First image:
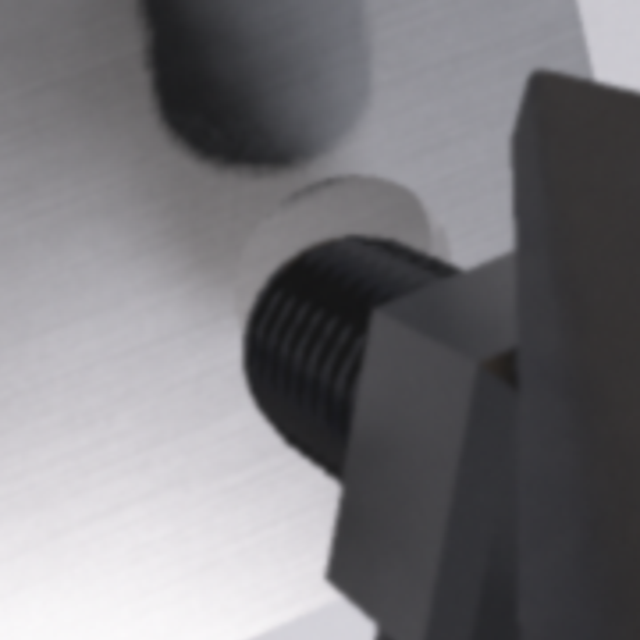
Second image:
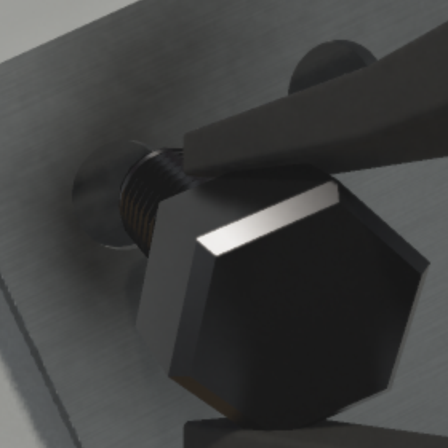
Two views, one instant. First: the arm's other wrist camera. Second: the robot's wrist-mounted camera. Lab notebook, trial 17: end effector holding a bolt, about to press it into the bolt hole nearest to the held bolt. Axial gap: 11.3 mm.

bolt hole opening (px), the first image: (345, 284)
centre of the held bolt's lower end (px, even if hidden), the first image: (347, 345)
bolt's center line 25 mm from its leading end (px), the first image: (496, 430)
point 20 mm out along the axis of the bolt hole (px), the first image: (442, 394)
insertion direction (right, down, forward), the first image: [-0.39, -0.41, 0.83]
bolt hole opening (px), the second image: (125, 195)
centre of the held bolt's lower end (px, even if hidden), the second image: (169, 198)
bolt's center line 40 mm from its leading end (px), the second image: (273, 295)
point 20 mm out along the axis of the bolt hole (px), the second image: (162, 203)
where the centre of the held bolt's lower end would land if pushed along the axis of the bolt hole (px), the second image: (148, 194)
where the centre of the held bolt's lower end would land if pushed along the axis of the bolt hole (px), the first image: (297, 285)
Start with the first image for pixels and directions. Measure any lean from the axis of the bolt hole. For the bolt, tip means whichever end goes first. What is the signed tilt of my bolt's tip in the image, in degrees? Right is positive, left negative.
-2°
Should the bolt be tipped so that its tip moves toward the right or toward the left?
Its tip should move toward the right.
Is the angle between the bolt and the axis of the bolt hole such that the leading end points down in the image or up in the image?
down
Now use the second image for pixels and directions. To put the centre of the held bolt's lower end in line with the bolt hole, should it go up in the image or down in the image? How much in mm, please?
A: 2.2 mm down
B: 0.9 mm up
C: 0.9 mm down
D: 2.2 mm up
C
